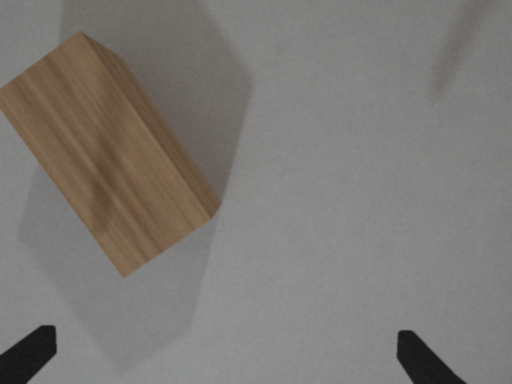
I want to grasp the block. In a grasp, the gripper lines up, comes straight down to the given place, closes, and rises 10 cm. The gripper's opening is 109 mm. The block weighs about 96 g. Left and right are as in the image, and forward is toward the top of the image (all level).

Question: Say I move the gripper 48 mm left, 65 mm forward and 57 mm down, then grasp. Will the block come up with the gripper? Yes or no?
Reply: Yes

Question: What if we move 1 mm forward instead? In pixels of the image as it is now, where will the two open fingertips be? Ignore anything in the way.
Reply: (56, 336) and (397, 341)

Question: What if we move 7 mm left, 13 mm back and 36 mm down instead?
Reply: (83, 331) and (350, 335)

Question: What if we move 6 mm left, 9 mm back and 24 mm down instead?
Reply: (73, 333) and (360, 337)

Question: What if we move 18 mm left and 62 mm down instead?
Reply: (83, 279) and (316, 282)

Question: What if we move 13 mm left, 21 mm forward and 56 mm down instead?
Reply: (85, 238) and (327, 241)

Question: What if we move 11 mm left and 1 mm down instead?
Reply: (23, 339) and (361, 344)
